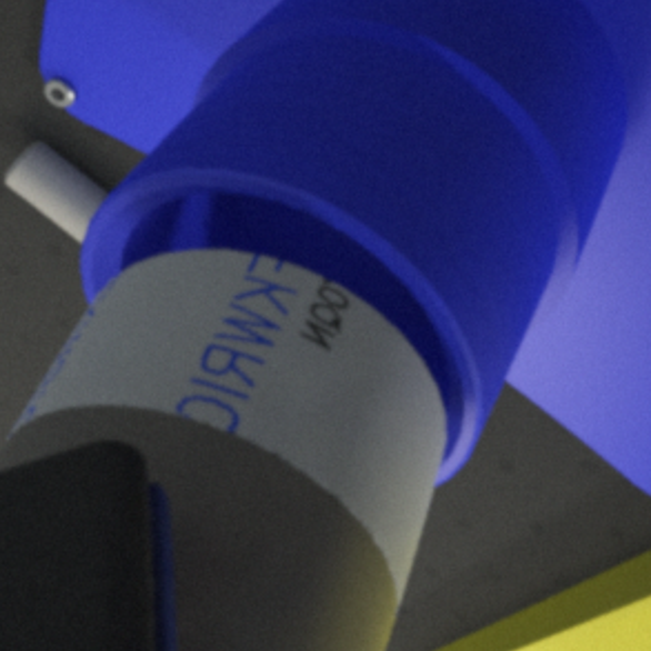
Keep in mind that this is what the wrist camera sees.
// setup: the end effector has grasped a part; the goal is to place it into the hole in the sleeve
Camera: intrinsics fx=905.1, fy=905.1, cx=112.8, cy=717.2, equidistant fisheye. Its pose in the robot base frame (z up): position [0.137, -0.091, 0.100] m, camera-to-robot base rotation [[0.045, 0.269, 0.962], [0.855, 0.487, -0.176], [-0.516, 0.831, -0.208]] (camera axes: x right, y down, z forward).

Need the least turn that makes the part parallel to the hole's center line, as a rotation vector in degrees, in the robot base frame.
[8, 4, 0]
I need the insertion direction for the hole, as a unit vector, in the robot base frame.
[0.00, 0.00, -1.00]
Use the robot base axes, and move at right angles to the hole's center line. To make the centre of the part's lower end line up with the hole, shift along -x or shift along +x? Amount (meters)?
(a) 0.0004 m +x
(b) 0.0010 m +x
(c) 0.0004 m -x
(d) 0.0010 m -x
b
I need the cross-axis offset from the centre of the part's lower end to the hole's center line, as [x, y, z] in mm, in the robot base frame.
[1.0, -1.8, 0.0]
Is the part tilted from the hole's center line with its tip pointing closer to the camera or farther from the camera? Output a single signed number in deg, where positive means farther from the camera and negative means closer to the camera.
+6
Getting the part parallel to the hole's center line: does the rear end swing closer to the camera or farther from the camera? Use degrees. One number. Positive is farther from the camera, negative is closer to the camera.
+6
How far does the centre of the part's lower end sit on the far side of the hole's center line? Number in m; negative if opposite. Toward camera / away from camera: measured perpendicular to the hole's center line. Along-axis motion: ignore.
-0.0014
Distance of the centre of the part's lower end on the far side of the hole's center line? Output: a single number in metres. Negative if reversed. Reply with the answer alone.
-0.0014
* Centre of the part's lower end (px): [259, 398]
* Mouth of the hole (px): [268, 355]
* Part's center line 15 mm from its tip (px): [199, 532]
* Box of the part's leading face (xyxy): [85, 246, 446, 517]
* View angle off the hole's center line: 53°
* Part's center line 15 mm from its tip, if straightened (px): [174, 528]
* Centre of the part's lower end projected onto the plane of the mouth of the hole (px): [286, 356]
